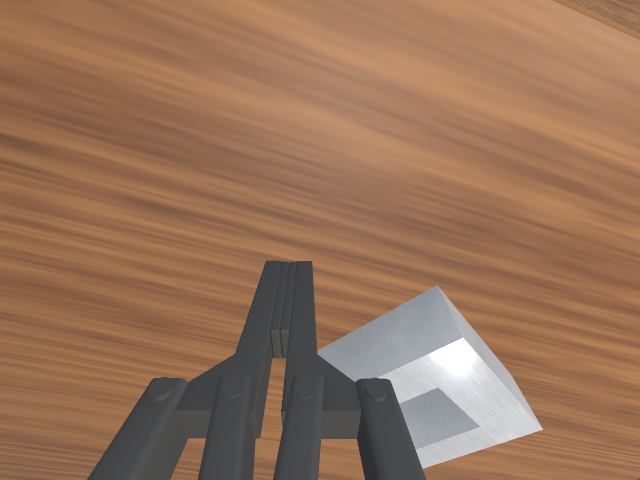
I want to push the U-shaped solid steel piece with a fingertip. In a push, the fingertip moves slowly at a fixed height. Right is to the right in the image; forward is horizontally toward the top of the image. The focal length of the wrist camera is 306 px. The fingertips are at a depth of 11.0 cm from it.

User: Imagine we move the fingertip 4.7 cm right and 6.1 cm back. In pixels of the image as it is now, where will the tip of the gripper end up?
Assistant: (396, 375)

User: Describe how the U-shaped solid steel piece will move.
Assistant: It slides along with almost no turn.

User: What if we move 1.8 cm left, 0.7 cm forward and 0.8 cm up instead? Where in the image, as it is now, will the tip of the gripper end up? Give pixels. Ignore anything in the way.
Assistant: (232, 272)
